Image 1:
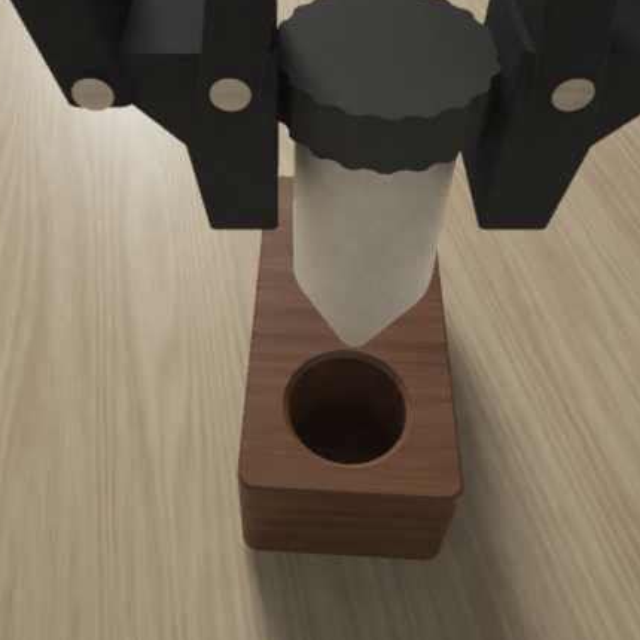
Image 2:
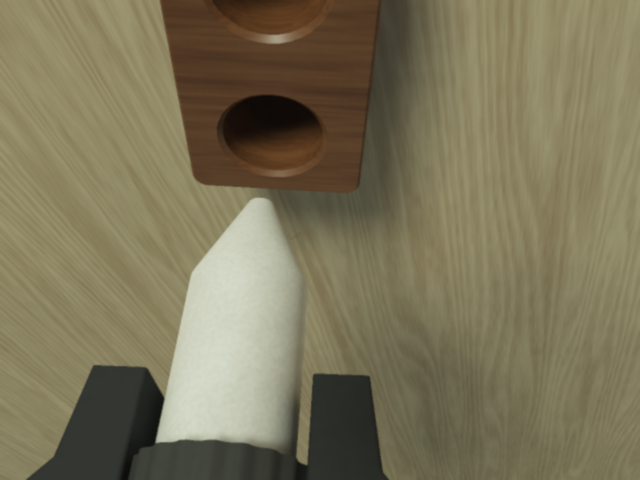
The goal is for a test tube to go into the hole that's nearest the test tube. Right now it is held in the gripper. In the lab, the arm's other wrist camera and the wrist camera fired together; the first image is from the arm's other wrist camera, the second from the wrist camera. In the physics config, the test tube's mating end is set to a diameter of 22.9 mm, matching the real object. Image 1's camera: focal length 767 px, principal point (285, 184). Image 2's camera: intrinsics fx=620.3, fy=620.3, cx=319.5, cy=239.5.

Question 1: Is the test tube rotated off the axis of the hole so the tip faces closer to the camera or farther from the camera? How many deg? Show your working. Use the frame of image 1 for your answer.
Tip at (354, 333)
50 mm back along its center line: (376, 128)
If it were straight, that would be at (378, 125)
The difference has a component of 3.6 px closer to the camera
At about 4.6 px/mm, that's 3.6 / 4.6 = 0.8 mm
Its back end leans asin(0.8 / 50) = 1° that way, so its tip points farther from the camera
So: 1° farther

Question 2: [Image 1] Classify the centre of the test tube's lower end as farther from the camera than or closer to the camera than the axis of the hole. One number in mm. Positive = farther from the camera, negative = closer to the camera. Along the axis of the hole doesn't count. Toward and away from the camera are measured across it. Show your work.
Image 1: tip at (354, 333), hole at (347, 405)
Image 2: tip at (261, 206), hole at (272, 138)
Let g be the gap along the axis, d the offset away from image 1's camera, and s the offset to the right in image 1
s ≈ -0.4 mm
In image 1 it looks 12.8 mm out along the axis: 0.5 g + 0.87 d = 12.8
In image 2 it looks 14.5 mm out along the axis: 0.69 g - 0.72 d - 0.02 s = 14.5
Solving: g = 22.7 mm, d = 1.7 mm
So: +1.7

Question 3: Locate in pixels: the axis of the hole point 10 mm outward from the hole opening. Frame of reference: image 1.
(350, 378)

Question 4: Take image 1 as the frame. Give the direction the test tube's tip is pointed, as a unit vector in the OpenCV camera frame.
[0.00, 0.71, 0.71]

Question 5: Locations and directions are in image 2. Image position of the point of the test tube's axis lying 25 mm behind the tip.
(247, 307)

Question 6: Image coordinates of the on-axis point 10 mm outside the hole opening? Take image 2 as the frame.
(268, 168)

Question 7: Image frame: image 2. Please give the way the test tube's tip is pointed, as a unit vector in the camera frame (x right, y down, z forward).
[0.05, -0.80, 0.60]

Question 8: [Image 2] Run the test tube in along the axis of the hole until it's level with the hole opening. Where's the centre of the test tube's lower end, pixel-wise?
(271, 133)

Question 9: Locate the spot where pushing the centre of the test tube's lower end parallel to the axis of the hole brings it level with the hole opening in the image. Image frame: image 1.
(346, 397)

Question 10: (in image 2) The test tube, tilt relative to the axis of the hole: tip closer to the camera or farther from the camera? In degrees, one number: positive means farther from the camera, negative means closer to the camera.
-1
